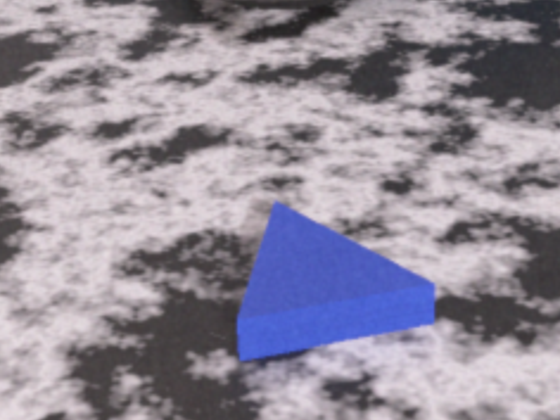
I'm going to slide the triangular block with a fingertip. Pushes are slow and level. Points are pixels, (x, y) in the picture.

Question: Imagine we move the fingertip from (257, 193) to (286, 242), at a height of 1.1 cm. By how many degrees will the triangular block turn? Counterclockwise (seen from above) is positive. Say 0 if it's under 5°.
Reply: 0
